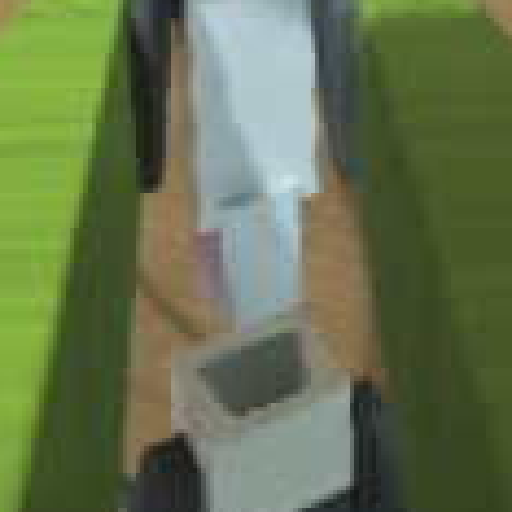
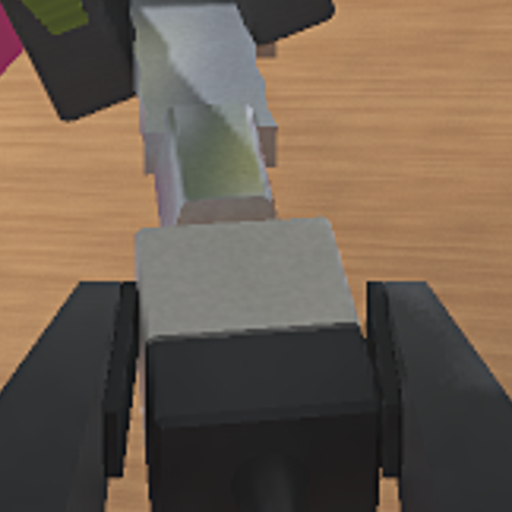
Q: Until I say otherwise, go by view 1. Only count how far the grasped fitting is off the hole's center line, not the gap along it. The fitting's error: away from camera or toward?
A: Away from the camera.
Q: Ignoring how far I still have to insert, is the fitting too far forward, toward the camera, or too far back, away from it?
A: It's too far back.
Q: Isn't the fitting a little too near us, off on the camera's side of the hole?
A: No
